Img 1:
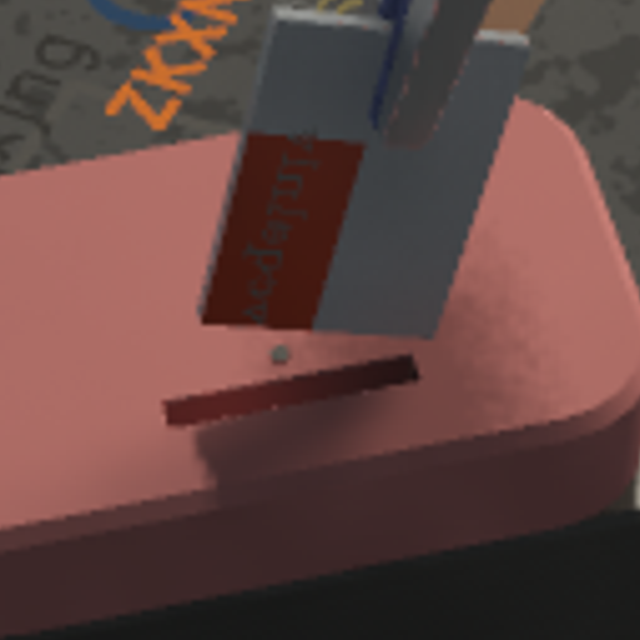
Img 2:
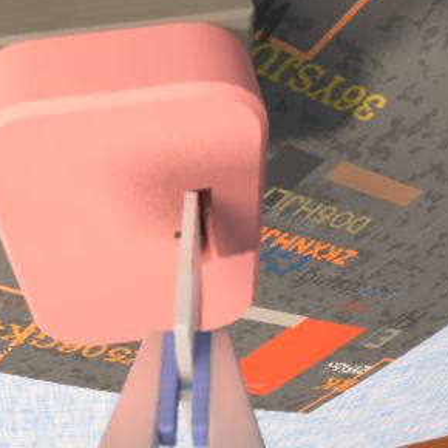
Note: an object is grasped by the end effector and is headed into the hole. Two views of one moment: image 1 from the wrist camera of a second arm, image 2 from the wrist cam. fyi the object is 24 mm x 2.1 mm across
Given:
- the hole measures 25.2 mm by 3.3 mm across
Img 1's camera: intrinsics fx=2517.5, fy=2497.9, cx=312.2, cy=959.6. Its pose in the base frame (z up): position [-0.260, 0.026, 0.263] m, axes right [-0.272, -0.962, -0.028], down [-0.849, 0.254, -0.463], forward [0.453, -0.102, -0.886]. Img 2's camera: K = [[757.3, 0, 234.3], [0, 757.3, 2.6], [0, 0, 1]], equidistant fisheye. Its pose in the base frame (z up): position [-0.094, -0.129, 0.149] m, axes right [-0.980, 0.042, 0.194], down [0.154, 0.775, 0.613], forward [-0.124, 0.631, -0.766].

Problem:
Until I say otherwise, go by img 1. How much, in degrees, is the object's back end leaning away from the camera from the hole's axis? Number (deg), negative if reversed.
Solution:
14

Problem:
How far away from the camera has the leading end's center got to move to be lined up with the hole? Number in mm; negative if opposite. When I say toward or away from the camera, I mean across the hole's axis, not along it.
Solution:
-3

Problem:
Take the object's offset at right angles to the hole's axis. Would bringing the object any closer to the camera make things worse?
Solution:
No

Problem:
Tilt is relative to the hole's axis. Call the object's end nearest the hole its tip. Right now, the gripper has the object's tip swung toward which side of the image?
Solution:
Left
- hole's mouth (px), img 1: (290, 391)
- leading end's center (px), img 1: (316, 326)
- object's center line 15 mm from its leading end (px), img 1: (355, 193)
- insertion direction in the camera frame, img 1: [0.03, 0.46, 0.89]
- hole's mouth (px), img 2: (204, 230)
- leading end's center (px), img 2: (194, 247)
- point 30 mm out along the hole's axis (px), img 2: (235, 377)
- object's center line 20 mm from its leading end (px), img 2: (189, 326)
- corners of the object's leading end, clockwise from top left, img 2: (184, 191), (197, 191), (203, 296), (191, 297)
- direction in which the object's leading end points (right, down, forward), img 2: [-0.01, -0.35, 0.94]
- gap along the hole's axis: 6 mm
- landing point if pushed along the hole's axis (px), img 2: (189, 222)
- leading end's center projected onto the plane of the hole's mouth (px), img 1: (317, 365)

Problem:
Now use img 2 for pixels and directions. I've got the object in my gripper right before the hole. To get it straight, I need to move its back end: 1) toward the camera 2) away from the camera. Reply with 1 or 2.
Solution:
2

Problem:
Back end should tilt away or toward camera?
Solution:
away
